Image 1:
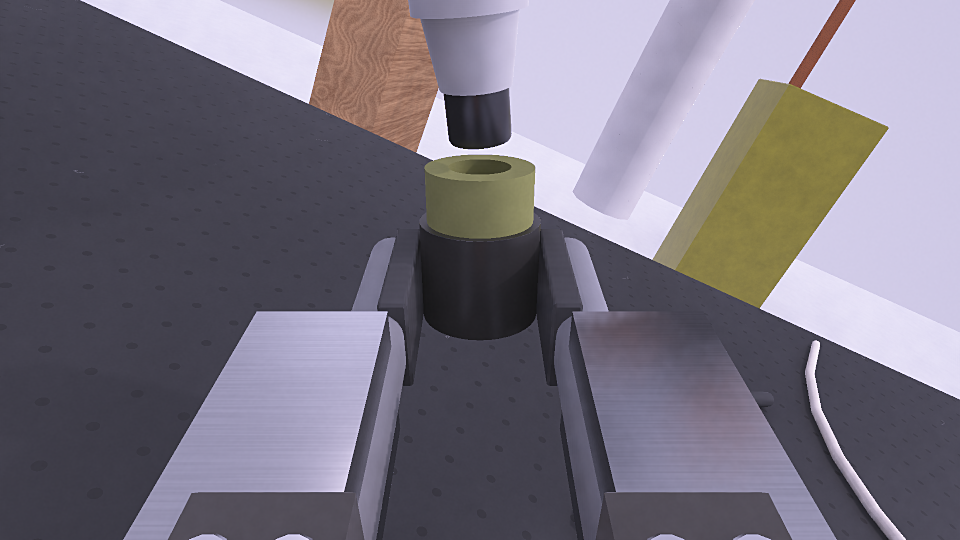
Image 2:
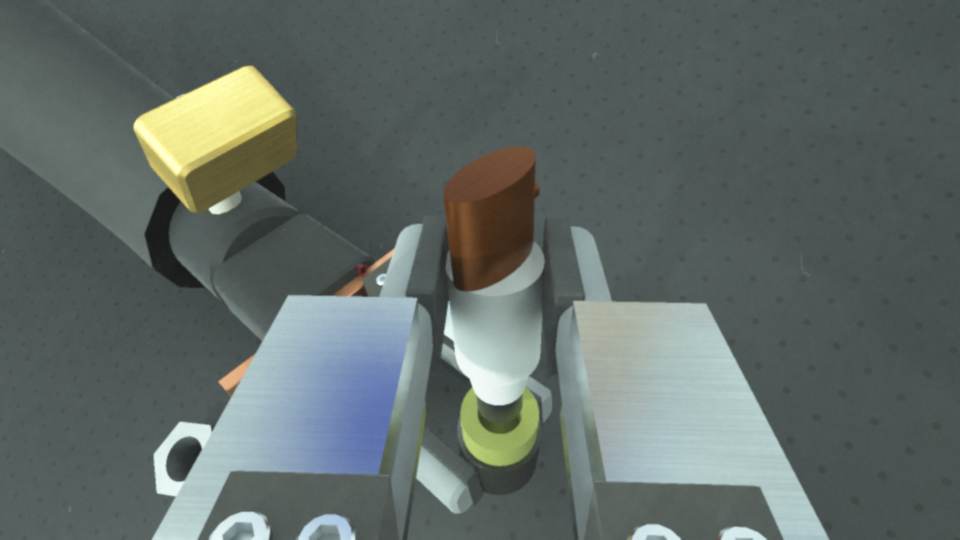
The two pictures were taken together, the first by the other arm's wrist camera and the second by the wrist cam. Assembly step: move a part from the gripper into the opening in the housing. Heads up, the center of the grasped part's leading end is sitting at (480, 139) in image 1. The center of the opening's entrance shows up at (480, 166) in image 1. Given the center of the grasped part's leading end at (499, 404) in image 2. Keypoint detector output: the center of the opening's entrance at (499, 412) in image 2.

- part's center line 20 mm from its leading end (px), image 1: (470, 27)
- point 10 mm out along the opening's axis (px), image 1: (480, 114)
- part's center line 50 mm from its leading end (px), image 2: (494, 268)
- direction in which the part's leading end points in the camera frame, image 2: [0.05, 0.73, 0.68]
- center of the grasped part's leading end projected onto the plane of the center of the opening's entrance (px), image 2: (499, 412)
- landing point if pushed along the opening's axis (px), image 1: (480, 166)
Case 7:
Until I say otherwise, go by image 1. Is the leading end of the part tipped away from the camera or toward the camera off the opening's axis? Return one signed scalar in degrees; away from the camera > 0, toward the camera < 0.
7
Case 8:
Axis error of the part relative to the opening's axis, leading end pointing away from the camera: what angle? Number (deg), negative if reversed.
7
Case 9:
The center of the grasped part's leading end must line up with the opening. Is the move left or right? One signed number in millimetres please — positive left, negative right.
0.1
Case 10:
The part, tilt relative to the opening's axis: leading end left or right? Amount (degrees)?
right, 5°
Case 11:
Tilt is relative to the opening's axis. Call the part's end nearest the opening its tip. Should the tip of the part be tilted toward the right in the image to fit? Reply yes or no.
no
